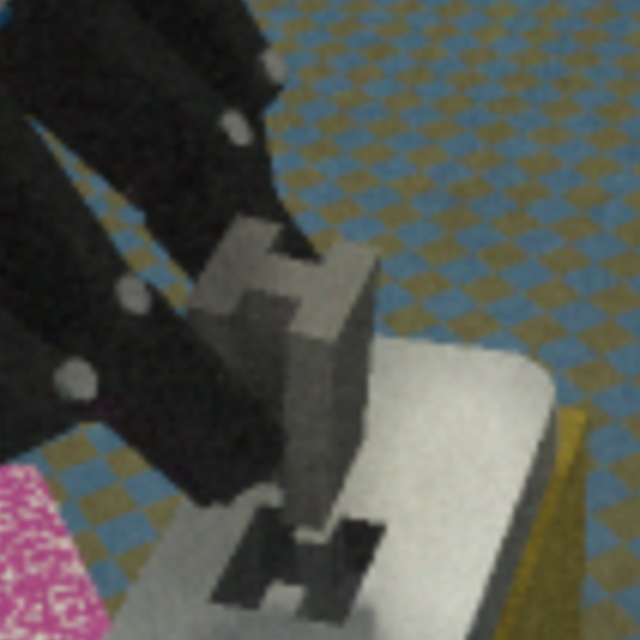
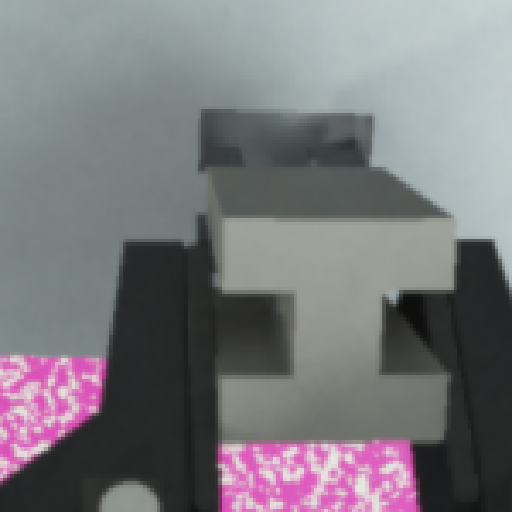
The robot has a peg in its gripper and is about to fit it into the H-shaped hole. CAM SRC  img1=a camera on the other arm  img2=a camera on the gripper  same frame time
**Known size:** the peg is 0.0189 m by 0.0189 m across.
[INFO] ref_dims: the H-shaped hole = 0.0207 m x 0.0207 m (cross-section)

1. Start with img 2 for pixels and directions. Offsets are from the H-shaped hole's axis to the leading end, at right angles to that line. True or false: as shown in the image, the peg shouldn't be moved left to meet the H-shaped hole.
True
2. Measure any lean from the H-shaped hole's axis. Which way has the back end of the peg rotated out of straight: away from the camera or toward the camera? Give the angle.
Toward the camera, 9°
